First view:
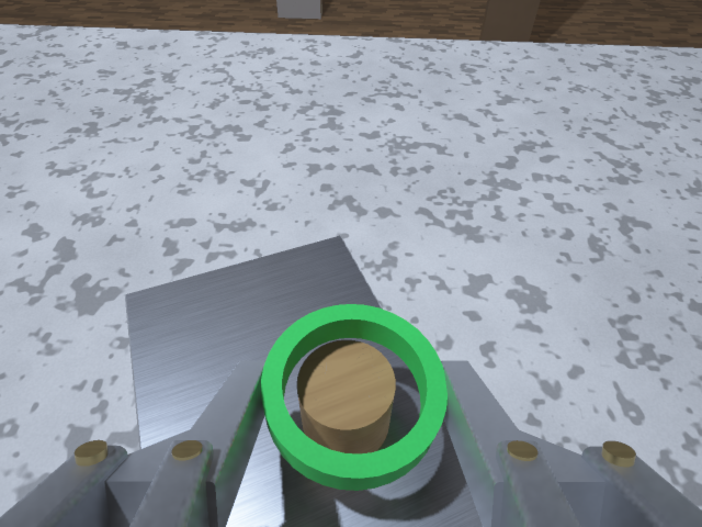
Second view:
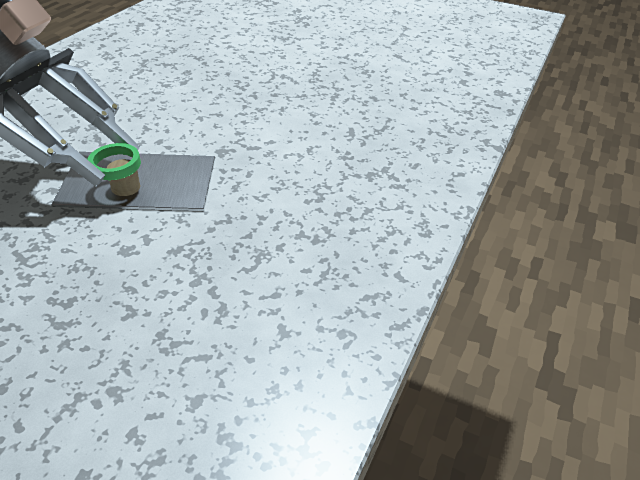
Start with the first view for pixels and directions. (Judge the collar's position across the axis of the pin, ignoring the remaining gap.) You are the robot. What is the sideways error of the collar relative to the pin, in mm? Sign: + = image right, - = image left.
+1.7 mm
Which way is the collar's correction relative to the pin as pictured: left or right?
Left
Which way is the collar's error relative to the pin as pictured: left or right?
Right
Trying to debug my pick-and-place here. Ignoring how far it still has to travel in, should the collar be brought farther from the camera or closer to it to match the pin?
Farther
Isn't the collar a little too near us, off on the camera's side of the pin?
Yes
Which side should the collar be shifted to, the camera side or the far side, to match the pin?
The far side, 4.7 mm.
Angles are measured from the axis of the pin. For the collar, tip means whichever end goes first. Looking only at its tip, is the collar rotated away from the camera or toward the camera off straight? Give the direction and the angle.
Away from the camera, 2°
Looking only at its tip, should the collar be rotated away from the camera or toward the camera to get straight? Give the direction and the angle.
Toward the camera, 2°
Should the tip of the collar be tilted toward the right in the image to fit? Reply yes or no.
yes
